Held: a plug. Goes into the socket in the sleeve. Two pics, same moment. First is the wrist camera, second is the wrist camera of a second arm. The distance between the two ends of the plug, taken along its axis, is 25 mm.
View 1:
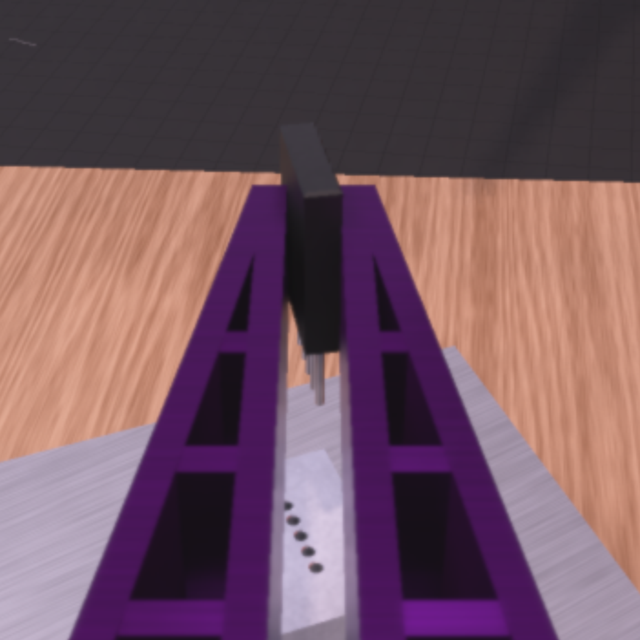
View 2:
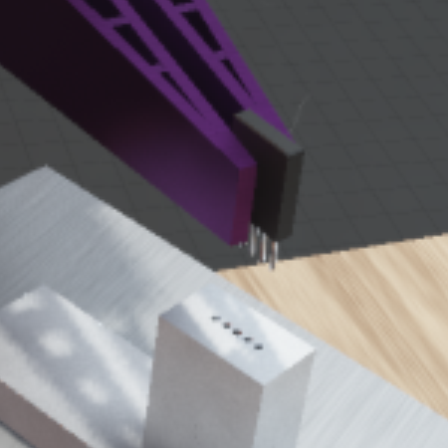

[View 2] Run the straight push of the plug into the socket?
No. Roll the plug 9° counterclockwise, as seen from its top. Move the plug 3.7 mm to the far side. Then push it straight in.
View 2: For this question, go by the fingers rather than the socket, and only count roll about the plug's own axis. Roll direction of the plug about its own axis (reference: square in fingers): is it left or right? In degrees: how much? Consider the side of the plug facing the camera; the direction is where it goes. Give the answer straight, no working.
10° right
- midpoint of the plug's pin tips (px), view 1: [310, 372]
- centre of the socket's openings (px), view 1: [301, 535]
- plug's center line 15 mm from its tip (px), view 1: [310, 250]
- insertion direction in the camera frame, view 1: [0.04, 0.81, 0.59]
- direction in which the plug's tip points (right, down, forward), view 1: [0.00, 0.82, 0.58]
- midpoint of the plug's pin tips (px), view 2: [252, 253]
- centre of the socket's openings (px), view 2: [236, 332]
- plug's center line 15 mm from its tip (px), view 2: [261, 182]
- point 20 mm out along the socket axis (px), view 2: [251, 243]
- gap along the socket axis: 20.6 mm
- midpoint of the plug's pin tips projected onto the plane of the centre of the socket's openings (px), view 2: [236, 345]
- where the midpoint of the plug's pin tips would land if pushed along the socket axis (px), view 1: [317, 514]
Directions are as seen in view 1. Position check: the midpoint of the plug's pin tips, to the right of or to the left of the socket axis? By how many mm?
2.0 mm right
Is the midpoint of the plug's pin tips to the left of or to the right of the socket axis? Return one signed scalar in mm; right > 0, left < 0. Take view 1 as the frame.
2.0
